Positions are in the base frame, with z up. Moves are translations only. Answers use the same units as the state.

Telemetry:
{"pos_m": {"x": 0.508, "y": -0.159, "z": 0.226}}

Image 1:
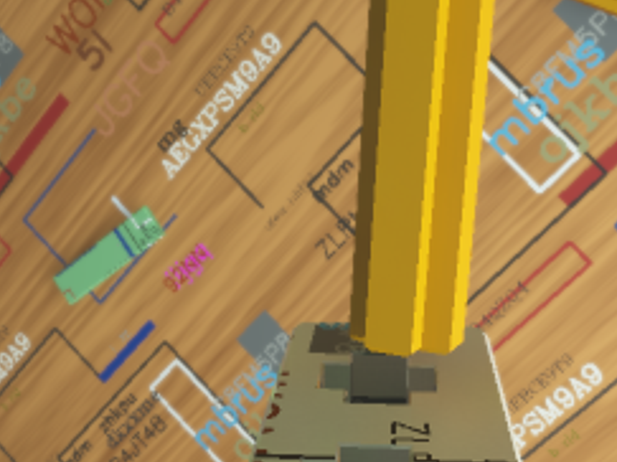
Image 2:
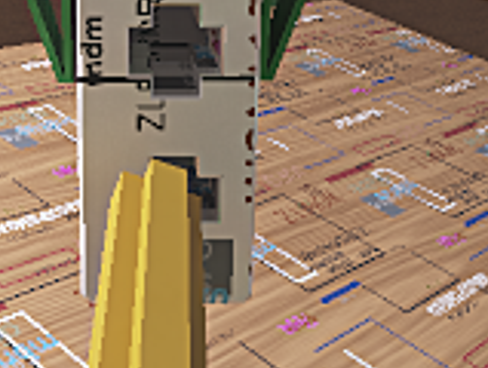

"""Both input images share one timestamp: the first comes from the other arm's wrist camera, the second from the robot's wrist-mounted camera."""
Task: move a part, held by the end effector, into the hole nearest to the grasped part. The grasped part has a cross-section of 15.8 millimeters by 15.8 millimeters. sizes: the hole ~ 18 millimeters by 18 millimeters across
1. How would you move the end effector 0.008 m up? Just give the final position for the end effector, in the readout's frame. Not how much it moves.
{"x": 0.508, "y": -0.159, "z": 0.234}
